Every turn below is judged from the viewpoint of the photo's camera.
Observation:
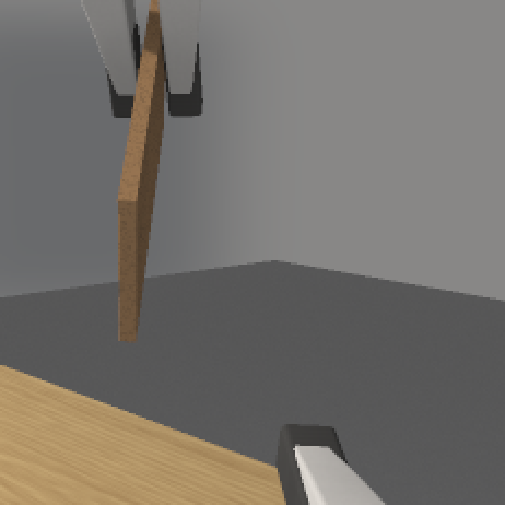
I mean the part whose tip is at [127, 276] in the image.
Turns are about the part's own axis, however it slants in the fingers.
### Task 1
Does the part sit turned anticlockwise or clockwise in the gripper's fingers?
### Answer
Clockwise
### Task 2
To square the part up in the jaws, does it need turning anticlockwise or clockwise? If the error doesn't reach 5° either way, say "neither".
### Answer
Anticlockwise
